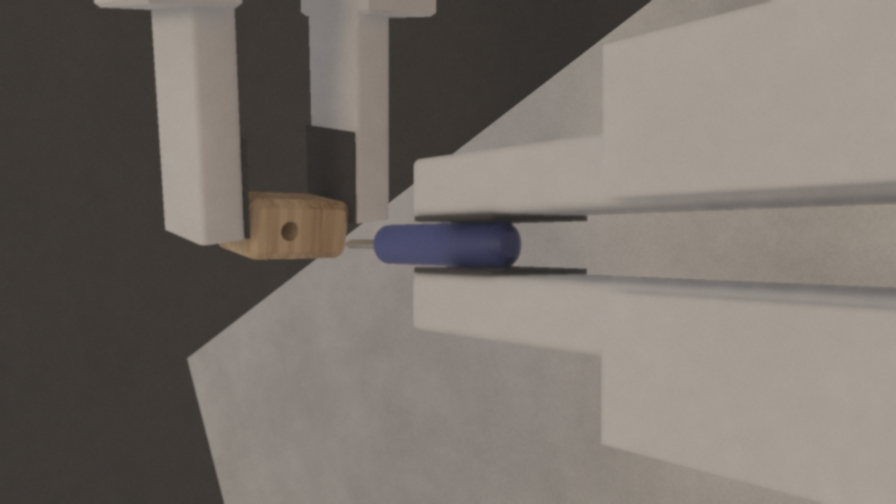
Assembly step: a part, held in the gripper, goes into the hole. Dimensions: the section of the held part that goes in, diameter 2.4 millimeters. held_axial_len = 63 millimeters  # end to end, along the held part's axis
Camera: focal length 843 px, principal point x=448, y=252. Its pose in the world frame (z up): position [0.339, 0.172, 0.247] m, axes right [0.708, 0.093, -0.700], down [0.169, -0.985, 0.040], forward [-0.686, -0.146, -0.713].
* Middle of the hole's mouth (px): x=289, y=231
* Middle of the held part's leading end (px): x=344, y=244
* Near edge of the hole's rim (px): x=281, y=228
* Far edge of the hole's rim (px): x=298, y=233
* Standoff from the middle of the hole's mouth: 10.0 mm
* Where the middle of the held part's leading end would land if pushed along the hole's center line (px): x=323, y=237
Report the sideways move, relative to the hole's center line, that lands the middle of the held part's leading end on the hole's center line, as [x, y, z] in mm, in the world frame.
[-0.9, 1.7, 9.7]
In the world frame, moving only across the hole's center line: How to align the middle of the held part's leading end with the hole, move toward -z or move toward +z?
+z
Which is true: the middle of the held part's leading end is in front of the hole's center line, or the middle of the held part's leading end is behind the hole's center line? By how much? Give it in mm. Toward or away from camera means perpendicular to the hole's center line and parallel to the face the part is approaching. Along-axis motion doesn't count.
Behind, 9.9 mm
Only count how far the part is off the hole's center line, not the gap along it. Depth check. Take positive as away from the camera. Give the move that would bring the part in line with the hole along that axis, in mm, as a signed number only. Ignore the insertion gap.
-9.9
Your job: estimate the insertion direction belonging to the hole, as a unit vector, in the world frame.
[-1.00, 0.00, -0.09]
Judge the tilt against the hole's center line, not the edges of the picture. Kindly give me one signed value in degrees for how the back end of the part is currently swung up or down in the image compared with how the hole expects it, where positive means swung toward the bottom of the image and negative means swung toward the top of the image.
-7.9°
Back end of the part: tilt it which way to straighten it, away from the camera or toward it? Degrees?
Away from the camera, 7.0°
